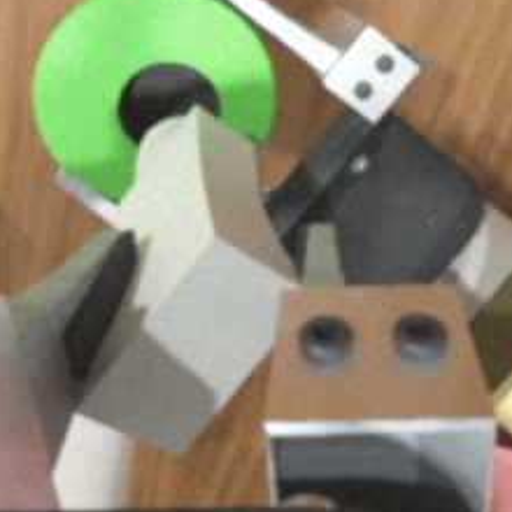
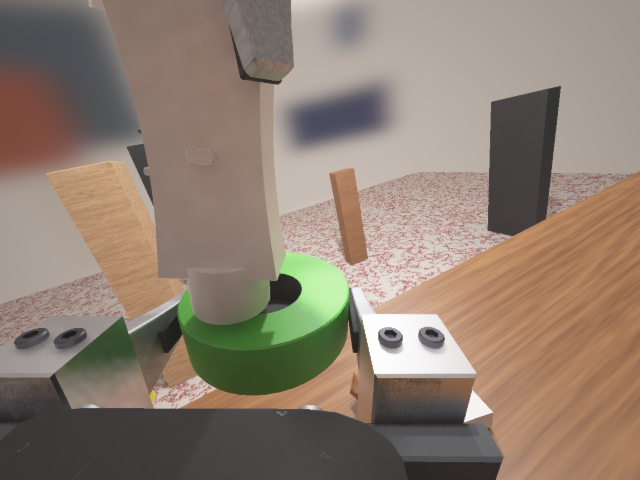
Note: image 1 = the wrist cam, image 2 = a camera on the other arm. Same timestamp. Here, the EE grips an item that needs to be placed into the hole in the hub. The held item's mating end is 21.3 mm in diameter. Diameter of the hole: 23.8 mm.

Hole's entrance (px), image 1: (169, 110)
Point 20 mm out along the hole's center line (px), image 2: (258, 233)
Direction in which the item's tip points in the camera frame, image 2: [-0.02, 0.94, 0.34]
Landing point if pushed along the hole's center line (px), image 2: (234, 308)
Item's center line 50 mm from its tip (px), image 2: (211, 110)
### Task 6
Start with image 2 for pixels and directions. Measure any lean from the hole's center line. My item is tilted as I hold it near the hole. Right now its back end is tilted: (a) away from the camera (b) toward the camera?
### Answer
a
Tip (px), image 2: (233, 302)
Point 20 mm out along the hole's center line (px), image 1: (171, 142)
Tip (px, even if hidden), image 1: (184, 157)
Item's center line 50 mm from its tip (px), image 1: (191, 266)
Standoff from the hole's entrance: 0.2 cm
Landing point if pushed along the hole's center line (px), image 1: (184, 153)
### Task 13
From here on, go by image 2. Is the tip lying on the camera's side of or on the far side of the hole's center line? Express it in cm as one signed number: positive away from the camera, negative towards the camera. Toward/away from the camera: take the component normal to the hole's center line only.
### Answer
-0.6
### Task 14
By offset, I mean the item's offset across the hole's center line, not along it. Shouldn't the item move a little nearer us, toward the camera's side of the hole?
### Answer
No
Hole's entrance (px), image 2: (265, 290)
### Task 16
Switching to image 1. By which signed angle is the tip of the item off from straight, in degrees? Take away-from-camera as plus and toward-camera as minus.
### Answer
+3°
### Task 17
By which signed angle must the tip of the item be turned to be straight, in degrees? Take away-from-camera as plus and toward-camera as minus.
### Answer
-3°
